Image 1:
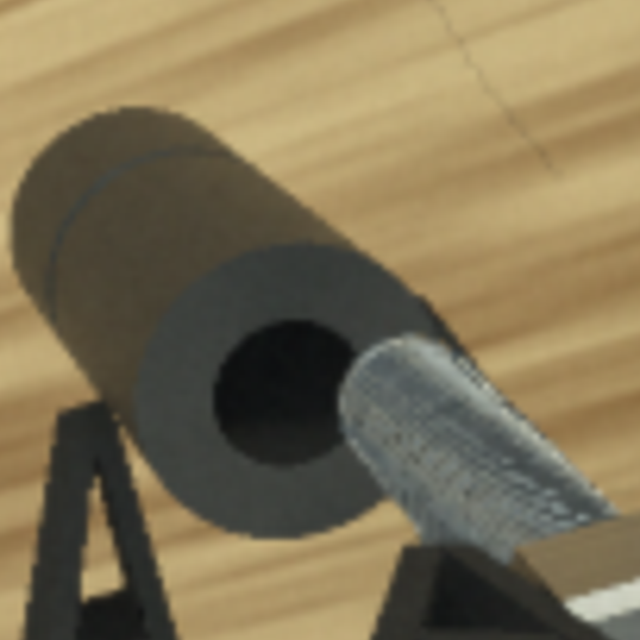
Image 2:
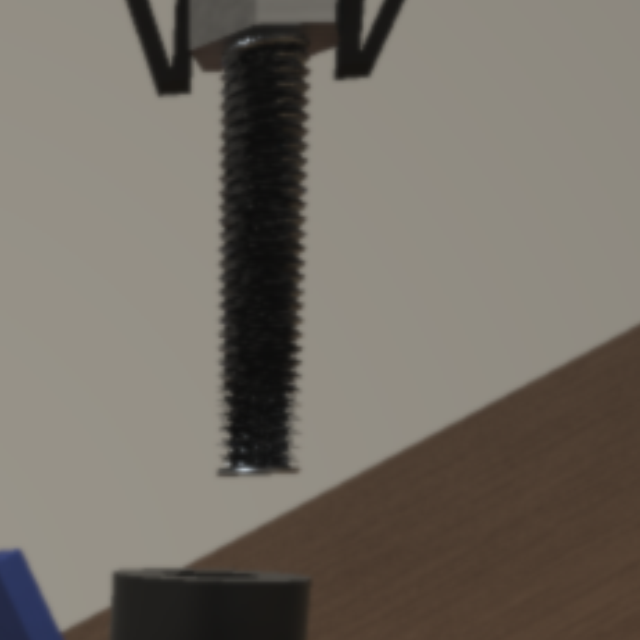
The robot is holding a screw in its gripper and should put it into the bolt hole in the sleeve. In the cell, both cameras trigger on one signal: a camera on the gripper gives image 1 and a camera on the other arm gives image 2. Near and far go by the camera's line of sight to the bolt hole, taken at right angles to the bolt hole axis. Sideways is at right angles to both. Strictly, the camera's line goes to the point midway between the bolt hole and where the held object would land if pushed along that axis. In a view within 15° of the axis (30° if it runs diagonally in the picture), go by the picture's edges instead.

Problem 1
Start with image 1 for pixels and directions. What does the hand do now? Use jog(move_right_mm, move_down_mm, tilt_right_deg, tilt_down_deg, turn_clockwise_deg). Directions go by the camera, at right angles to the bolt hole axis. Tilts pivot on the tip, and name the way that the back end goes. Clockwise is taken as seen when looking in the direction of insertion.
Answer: jog(-4.0, 2.3, 3, 0, 0)
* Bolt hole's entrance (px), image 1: (289, 393)
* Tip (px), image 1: (407, 400)
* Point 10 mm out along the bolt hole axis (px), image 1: (334, 440)
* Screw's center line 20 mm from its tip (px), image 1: (504, 510)
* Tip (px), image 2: (257, 474)
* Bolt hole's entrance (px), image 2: (209, 574)
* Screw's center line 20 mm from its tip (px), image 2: (261, 265)
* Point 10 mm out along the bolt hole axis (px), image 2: (216, 472)
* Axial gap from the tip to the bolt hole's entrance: 9.8 mm
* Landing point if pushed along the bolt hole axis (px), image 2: (250, 574)
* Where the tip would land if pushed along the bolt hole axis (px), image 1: (358, 357)

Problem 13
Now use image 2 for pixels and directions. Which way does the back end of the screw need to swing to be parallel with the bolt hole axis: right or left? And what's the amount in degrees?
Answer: 3 degrees right
